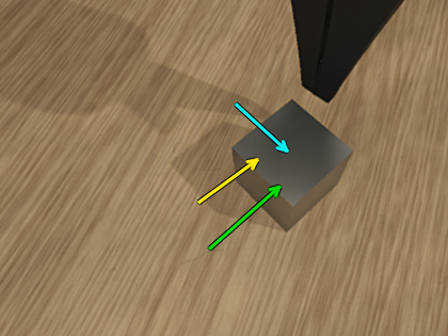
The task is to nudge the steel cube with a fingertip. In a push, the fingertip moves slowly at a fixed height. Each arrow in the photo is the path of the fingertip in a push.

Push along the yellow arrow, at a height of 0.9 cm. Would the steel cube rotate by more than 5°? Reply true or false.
true
